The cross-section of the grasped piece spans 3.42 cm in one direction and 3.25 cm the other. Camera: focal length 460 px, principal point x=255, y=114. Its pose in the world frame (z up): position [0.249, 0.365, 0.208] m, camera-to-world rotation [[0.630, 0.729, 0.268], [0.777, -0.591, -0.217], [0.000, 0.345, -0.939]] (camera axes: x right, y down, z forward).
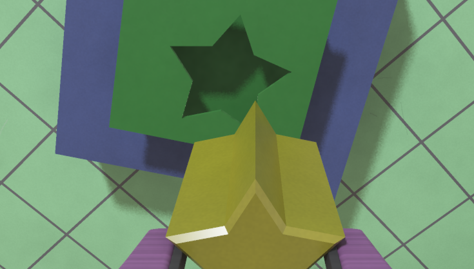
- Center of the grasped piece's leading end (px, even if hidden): x=255, y=158
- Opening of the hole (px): x=227, y=78
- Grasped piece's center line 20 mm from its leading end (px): x=255, y=193
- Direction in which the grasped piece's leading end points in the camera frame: [0.00, -0.35, 0.94]
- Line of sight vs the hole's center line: 16 deg
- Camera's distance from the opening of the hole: 16.1 cm
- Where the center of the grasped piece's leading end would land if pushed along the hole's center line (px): x=255, y=115
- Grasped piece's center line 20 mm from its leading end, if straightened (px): x=255, y=193
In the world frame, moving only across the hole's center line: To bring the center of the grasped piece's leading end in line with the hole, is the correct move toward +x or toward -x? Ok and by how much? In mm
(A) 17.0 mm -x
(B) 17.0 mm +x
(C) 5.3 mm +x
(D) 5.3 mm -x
A
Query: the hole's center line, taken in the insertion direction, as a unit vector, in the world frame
[0.00, 0.00, -1.00]
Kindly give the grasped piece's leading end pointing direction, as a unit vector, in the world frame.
[0.00, 0.00, -1.00]
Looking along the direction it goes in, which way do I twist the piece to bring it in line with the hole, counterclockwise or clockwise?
Twist it 12° clockwise.
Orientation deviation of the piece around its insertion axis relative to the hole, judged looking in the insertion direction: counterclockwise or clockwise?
counterclockwise
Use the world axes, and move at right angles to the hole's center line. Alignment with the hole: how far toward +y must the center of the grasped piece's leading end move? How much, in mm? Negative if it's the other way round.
1.3
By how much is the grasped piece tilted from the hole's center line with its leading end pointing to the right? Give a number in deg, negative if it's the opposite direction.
0
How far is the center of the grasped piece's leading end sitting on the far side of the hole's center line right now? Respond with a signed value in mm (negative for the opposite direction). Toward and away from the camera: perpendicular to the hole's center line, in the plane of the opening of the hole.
13.0
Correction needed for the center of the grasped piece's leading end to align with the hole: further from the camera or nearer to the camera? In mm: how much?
13.0 mm nearer
